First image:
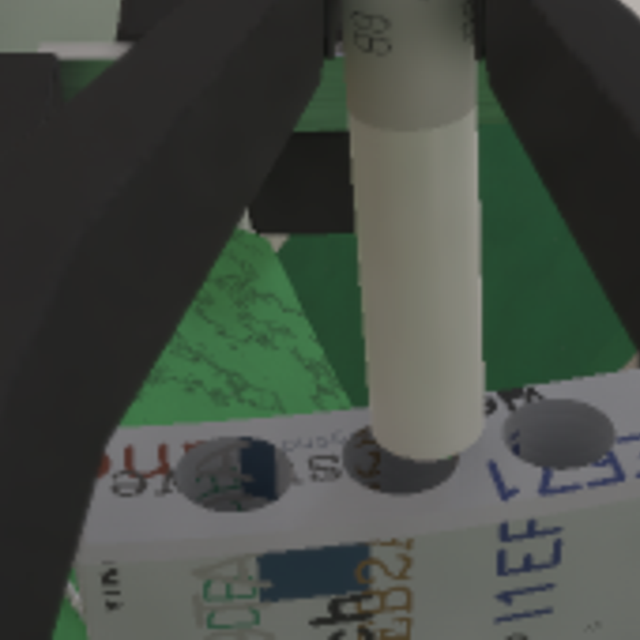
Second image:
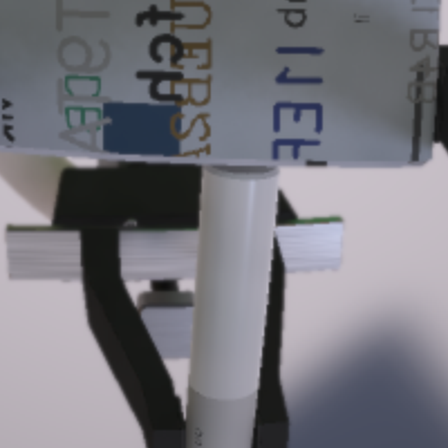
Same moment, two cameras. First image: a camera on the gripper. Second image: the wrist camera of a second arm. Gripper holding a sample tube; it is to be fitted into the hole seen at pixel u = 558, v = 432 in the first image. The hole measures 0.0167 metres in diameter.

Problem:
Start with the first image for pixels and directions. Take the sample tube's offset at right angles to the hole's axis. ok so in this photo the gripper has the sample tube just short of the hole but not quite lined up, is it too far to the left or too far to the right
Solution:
too far to the left
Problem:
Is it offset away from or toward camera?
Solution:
Toward
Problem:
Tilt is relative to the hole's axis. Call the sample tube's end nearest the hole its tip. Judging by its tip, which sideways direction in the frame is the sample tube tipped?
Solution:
Right
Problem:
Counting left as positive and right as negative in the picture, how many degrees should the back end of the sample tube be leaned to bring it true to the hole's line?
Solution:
-3°
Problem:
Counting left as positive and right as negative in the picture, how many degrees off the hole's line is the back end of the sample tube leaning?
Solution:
3°
